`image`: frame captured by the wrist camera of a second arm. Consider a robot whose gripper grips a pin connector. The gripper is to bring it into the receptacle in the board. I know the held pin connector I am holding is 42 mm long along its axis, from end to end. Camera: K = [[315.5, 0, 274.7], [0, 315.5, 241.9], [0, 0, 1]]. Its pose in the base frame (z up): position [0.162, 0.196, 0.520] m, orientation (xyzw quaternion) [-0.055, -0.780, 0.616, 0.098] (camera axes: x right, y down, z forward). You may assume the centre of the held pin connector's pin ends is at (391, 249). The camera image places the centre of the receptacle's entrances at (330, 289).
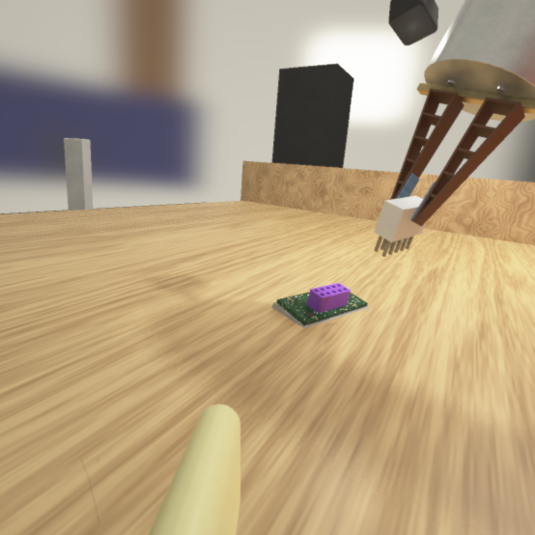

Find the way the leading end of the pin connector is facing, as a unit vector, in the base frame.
[0.01, -0.28, -0.96]

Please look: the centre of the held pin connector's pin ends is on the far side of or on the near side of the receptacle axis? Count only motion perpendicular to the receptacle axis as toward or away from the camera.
Near side

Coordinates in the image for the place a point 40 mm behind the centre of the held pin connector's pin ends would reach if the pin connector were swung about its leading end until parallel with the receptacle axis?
(406, 202)

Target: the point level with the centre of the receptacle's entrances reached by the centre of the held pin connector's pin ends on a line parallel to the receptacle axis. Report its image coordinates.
(372, 310)

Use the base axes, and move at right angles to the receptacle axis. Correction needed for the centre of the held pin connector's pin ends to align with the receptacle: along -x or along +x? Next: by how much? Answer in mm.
+x, 27 mm

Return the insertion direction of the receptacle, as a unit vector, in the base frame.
[0.06, -0.12, -0.99]

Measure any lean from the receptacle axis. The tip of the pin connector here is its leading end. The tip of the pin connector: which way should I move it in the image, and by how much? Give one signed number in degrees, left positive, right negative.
-2°

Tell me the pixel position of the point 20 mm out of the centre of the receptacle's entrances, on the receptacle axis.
(335, 270)

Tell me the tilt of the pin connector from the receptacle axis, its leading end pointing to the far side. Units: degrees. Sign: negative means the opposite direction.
9

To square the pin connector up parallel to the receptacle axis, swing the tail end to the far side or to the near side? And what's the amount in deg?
Far side, 9°

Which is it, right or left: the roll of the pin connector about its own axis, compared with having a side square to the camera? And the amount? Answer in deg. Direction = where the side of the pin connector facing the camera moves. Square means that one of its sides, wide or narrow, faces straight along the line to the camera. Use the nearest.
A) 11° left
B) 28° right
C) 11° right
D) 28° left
D

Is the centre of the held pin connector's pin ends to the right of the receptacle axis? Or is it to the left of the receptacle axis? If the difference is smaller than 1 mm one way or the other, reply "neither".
Right

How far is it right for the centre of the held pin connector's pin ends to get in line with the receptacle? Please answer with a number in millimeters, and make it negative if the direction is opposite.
-41

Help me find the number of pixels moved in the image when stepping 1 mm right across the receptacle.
1.1

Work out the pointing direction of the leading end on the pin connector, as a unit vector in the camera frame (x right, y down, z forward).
[-0.15, 0.87, 0.48]

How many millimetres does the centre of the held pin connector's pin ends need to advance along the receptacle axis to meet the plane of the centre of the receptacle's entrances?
58 mm

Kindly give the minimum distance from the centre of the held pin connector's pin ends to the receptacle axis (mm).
44 mm

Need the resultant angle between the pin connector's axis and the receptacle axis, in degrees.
10°
